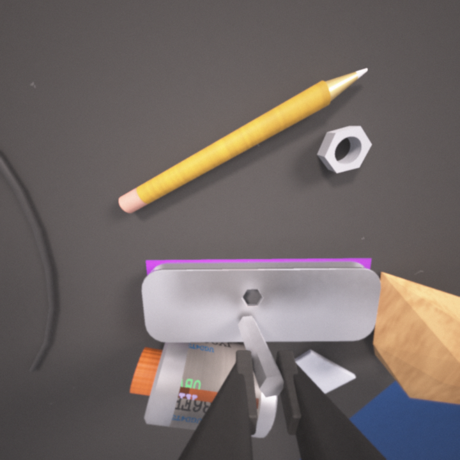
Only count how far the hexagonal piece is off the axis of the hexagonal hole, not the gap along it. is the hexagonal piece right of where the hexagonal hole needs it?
no
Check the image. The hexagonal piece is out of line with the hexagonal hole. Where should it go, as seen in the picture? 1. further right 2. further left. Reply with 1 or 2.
1
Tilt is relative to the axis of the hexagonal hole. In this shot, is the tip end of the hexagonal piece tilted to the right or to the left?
It's tilted to the left.
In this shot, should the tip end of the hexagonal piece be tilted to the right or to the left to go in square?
It should be tilted to the right.
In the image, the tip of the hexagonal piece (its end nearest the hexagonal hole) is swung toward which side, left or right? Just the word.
left
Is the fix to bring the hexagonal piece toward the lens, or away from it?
Toward the lens, 13 mm.
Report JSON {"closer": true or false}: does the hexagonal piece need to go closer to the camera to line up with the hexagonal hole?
{"closer": true}
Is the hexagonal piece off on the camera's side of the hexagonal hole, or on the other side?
the other side
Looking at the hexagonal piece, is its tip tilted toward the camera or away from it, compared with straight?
toward
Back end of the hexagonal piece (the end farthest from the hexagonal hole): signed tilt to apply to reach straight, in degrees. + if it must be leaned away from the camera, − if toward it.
-2°
